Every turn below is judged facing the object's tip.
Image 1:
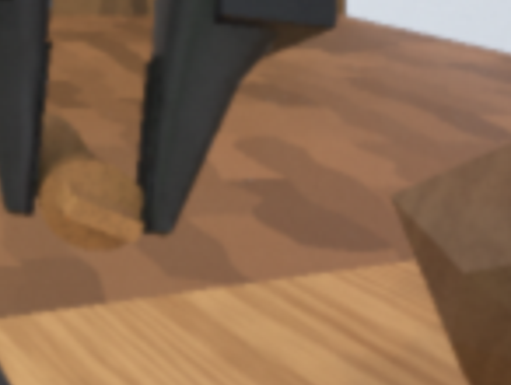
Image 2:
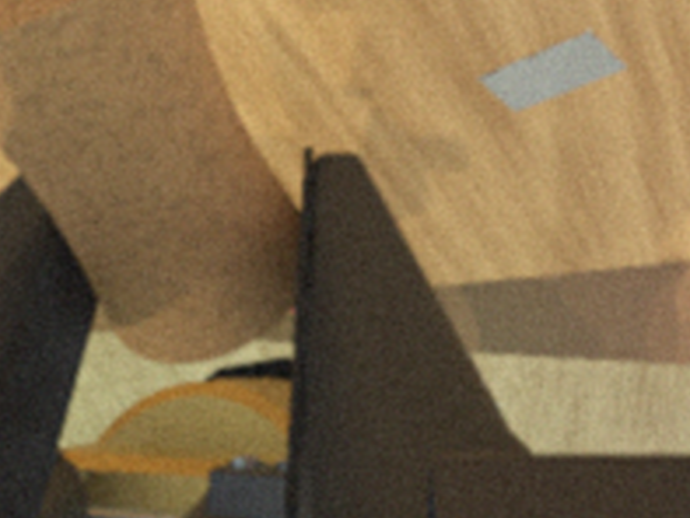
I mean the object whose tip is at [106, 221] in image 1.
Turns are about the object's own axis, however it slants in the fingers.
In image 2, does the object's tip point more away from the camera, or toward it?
away
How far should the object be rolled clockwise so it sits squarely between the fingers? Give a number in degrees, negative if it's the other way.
-16
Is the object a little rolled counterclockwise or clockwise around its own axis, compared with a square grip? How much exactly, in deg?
clockwise, 16 degrees
